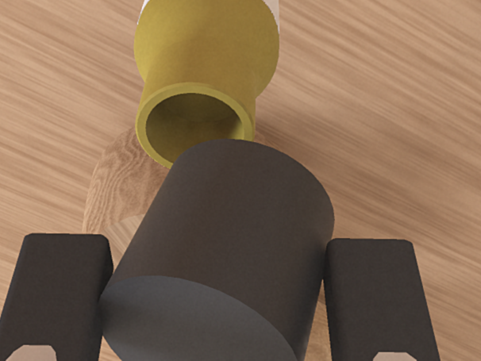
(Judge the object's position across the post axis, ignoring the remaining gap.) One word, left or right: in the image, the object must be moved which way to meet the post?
left
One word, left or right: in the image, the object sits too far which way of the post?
right
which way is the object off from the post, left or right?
right
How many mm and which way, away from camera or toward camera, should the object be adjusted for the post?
4 mm toward the camera.
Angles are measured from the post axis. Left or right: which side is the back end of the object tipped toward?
Left
